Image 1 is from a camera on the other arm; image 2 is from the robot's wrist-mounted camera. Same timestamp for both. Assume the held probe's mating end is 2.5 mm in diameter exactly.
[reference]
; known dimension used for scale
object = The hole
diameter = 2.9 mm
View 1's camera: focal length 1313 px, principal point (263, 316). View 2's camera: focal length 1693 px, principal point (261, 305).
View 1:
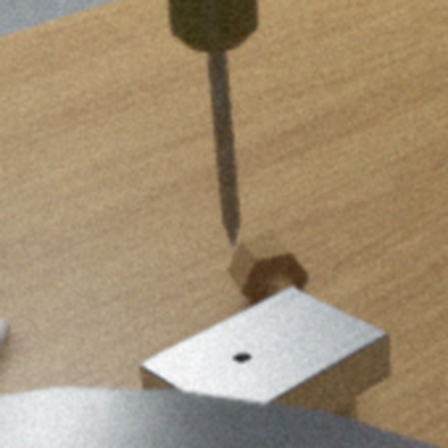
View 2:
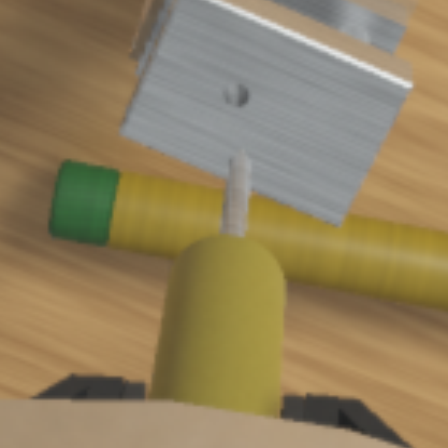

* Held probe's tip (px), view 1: (233, 247)
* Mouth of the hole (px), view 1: (242, 357)
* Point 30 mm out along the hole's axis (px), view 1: (223, 157)
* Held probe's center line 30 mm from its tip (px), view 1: (214, 26)
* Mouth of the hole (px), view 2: (236, 95)
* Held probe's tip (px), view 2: (241, 150)
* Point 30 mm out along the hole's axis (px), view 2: (221, 210)
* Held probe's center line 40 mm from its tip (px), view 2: (220, 343)
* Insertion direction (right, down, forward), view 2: [0.04, -0.49, 0.87]
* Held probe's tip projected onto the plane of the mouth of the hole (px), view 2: (248, 91)
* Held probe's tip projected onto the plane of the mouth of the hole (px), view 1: (243, 352)
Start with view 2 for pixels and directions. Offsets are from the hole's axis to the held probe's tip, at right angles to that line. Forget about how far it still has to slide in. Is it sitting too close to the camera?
Yes
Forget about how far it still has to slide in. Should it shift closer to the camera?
No
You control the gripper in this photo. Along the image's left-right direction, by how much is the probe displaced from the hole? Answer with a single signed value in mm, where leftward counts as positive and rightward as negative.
-1 mm
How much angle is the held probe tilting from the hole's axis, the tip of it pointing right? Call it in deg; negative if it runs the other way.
0
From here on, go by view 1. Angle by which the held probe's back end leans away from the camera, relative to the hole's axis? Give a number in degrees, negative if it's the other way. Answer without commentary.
0
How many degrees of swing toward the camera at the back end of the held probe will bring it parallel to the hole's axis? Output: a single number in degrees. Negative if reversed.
0
